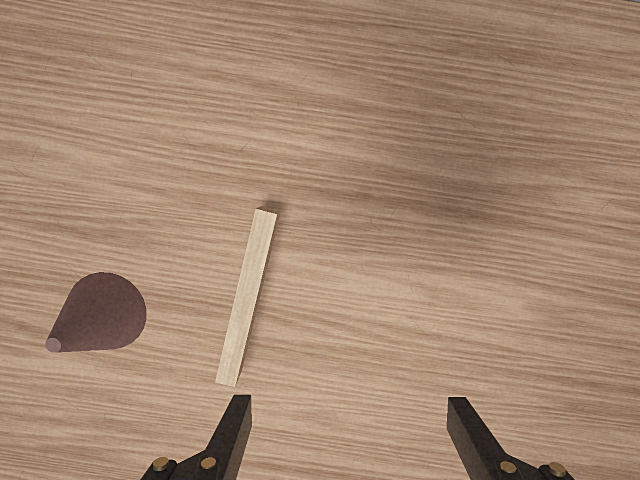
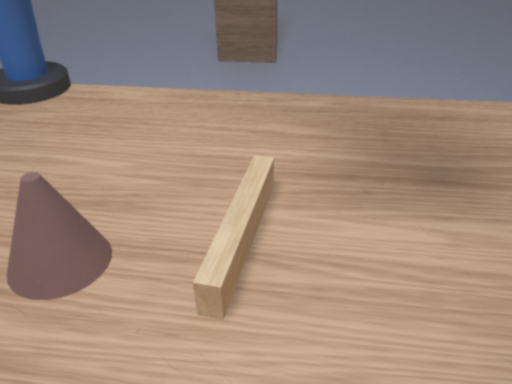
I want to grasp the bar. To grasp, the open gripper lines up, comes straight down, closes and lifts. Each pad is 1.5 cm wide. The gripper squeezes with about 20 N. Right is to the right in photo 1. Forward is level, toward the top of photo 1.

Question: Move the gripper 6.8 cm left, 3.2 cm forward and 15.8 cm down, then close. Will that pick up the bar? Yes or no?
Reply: Yes
